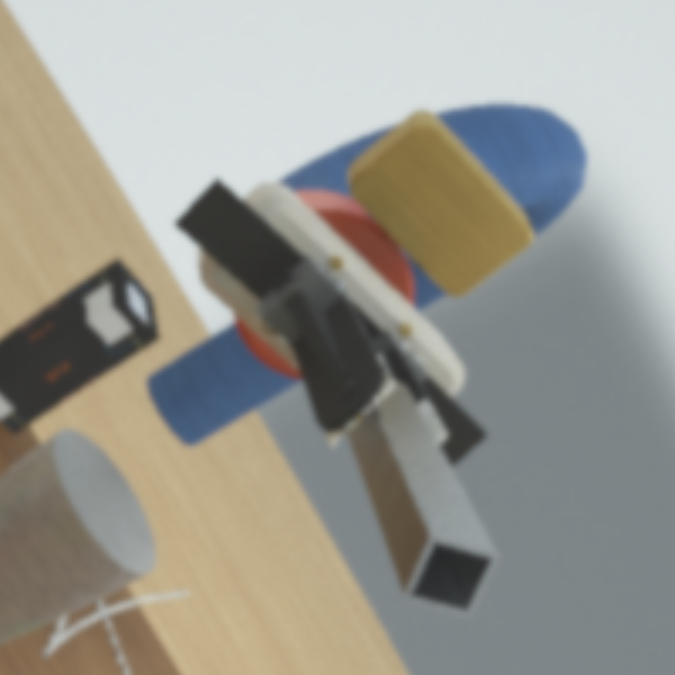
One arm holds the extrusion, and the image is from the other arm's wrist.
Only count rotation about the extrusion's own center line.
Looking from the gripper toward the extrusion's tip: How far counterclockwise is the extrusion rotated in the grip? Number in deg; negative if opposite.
-26
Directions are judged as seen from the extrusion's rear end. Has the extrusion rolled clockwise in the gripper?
yes
